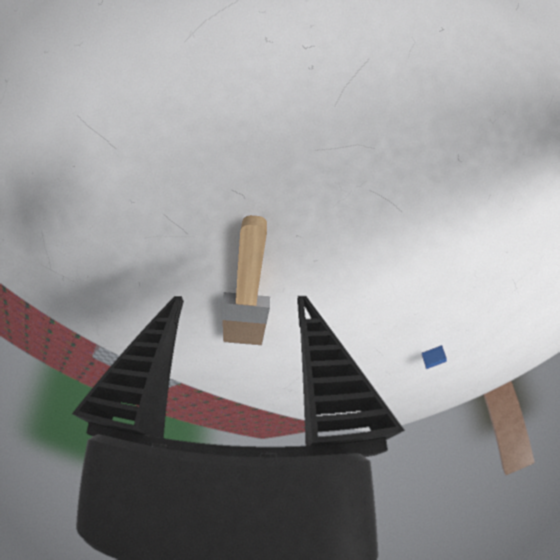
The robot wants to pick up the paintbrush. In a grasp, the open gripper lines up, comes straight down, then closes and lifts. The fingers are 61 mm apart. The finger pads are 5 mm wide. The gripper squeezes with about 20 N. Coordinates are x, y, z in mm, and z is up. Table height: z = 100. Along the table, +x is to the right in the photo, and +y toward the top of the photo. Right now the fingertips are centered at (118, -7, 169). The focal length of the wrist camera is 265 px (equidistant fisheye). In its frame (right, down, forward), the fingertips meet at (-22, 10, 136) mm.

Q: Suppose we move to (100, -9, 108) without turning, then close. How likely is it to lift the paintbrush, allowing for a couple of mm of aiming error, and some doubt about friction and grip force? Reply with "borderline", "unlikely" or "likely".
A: borderline

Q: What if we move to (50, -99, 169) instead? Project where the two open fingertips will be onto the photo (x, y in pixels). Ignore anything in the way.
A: (141, 364) and (206, 370)

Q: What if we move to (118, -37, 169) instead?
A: (196, 329) and (294, 329)

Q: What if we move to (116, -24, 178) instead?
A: (185, 330) and (292, 331)

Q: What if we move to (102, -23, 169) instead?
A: (166, 315) and (267, 317)
